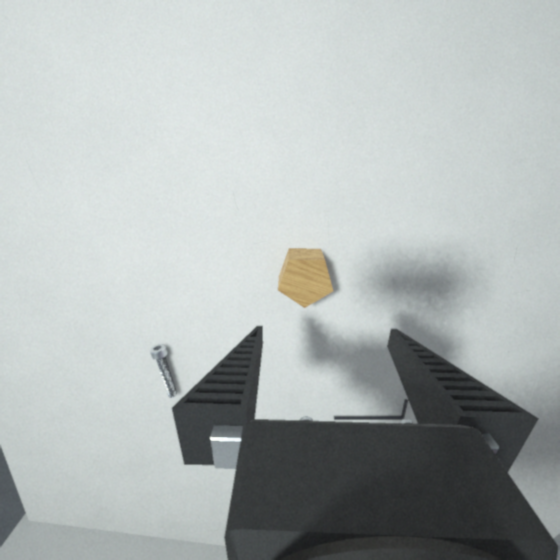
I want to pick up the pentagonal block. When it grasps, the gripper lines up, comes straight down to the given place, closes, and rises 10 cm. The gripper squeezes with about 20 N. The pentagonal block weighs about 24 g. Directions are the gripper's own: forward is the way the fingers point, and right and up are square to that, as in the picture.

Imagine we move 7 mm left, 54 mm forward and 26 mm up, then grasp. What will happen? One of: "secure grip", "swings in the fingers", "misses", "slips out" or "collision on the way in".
misses

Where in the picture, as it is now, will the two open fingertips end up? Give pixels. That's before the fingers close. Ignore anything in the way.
(259, 263) and (361, 265)

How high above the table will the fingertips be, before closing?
36 mm

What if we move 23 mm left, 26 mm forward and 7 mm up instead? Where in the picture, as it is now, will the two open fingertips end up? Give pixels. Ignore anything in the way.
(232, 303) and (344, 306)

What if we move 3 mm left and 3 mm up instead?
(258, 329) and (384, 332)
